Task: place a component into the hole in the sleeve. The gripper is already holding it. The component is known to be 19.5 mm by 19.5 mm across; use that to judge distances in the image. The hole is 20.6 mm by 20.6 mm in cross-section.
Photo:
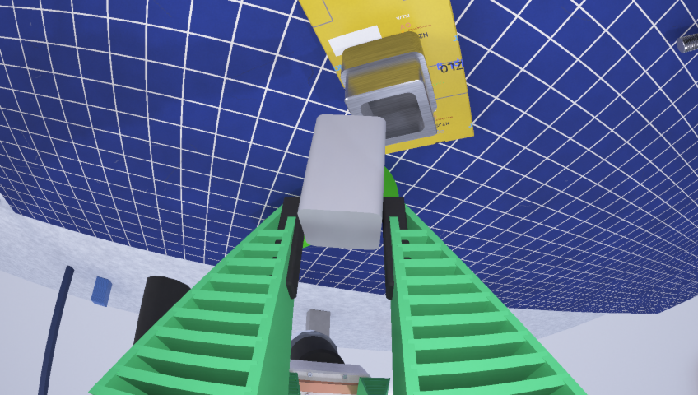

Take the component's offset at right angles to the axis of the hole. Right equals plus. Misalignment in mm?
-13.9 mm
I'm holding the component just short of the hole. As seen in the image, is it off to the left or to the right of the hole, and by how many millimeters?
To the left, 13.9 mm
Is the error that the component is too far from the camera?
No
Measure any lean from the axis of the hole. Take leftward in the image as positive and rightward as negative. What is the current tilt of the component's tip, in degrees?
-4.0°
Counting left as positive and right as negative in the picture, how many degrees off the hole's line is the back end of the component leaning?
4.0°
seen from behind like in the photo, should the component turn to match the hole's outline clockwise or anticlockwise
anticlockwise
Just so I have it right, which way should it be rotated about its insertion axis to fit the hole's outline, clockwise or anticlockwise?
Anticlockwise
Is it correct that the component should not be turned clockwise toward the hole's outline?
Yes
